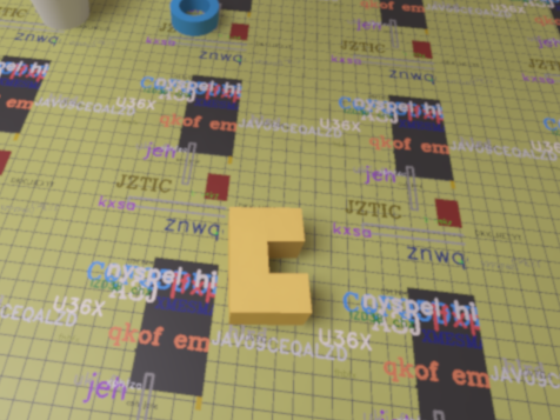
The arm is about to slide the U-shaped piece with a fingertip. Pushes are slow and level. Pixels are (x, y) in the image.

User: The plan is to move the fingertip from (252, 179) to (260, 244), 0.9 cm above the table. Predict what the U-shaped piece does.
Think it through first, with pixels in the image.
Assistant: In the image, it goes mostly down.
The center of mass is at (262, 265).
The push's line passes through the center of mass.
Pushing down, through the center of mass, slides it with almost no turn.
Answer: It slides along with almost no turn.
